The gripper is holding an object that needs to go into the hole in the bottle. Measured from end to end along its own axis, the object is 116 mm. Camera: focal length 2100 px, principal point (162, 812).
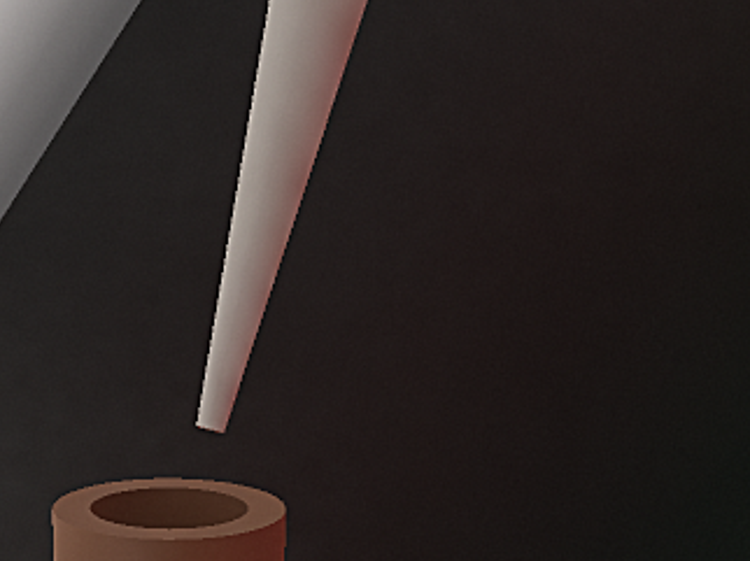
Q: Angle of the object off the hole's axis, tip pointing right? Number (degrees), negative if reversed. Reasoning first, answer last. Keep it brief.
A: Tip at (210, 429)
20 mm back along its center line: (291, 102)
If it were straight, that would be at (213, 87)
The difference has a component of 80.7 px right
At about 16.93 px/mm, that's 80.7 / 16.93 = 4.8 mm
Its back end leans asin(4.8 / 20) = 14° that way, so its tip points left
Answer: -14
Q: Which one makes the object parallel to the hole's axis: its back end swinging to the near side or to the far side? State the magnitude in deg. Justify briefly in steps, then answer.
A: If it were straight, the object would be seen about 77° from end-on
It's seen about 92° from end-on
Its back end leans 92 - 77 = 15° to the far side, so its tip points to the near side
Answer: 15° to the near side
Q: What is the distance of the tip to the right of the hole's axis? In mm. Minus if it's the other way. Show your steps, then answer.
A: Tip at (210, 429), hole at (169, 507)
Gap along the axis ≈ 2.6 mm
Pushed straight in, it lands at (209, 471)
Its miss has a component of 40.2 px right
Scale that way ≈ 16.6 px/mm
Offset = 40.2 / 16.6 = 2.4 mm
Answer: +2.4
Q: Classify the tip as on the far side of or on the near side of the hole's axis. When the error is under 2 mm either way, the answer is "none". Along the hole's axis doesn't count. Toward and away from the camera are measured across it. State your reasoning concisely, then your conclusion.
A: Tip at (210, 429), hole at (169, 507)
Gap along the axis ≈ 2.6 mm
Pushed straight in, it lands at (209, 471)
Its miss has a component of 36.4 px to the far side
Scale that way ≈ 4.19 px/mm
Offset = 36.4 / 4.19 = 8.7 mm
Answer: far side
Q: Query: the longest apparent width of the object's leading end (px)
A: 28
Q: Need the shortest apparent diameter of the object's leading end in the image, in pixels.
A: 1
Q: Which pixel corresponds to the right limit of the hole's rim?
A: (248, 507)
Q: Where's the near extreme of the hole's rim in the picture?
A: (168, 528)
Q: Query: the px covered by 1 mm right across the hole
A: 17.1
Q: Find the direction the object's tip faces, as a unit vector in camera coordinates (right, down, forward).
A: [-0.24, 0.96, 0.14]
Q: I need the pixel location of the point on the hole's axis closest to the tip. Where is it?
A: (169, 463)
